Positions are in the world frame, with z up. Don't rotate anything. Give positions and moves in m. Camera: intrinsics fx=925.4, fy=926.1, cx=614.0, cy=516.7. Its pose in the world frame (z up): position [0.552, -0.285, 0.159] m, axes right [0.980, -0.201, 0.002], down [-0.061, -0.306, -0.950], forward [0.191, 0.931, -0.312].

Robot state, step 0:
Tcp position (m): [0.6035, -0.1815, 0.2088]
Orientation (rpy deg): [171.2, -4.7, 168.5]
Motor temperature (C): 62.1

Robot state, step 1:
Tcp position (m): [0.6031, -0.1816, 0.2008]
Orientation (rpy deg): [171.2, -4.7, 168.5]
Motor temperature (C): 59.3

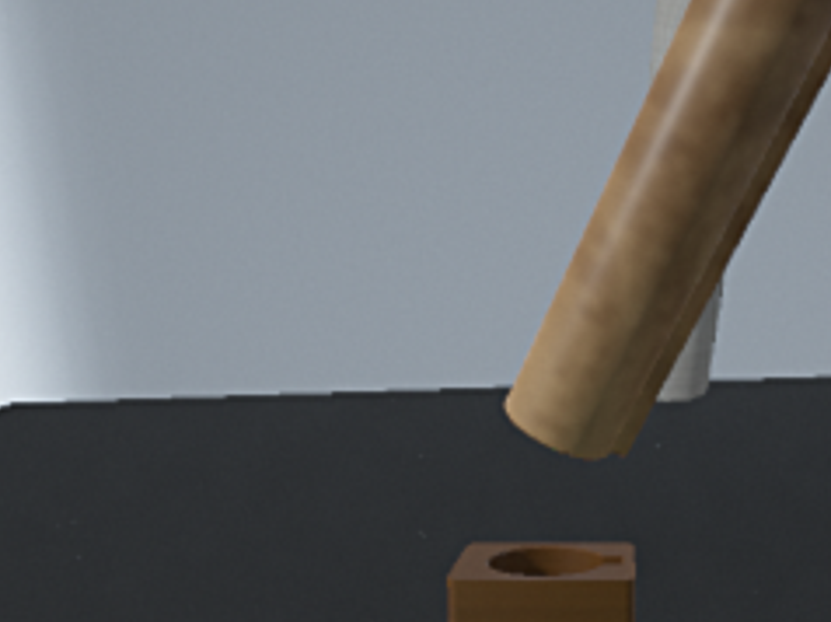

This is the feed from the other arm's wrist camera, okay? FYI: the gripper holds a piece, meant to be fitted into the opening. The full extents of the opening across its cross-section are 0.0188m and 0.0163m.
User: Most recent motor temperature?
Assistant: 59.3 C

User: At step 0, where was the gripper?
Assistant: [0.6035, -0.1815, 0.2088]

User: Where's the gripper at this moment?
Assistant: [0.6031, -0.1816, 0.2008]
